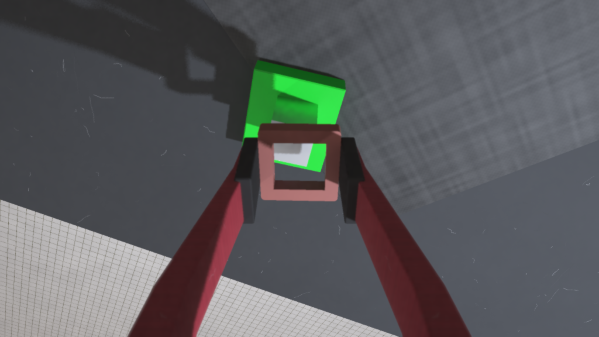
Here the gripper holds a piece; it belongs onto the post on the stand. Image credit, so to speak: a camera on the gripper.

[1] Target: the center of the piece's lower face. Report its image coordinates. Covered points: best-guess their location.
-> (299, 158)

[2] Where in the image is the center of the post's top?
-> (289, 144)

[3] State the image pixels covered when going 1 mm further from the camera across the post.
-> 1.6

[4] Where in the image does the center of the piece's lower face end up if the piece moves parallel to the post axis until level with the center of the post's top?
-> (302, 135)

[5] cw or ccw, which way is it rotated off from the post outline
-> ccw

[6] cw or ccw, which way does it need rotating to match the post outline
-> cw

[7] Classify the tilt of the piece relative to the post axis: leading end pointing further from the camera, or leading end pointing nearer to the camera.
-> Further

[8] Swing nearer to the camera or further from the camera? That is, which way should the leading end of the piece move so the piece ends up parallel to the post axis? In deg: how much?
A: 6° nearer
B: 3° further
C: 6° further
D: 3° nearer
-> A

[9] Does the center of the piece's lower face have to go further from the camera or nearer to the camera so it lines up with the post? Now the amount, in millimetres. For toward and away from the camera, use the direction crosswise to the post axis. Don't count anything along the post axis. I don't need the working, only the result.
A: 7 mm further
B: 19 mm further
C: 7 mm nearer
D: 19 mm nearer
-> A

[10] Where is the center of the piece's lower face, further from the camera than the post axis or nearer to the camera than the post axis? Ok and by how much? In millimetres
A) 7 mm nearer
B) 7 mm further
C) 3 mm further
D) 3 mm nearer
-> A

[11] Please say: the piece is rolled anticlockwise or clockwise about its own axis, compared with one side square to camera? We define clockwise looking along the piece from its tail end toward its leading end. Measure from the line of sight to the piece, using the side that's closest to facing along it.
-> Anticlockwise
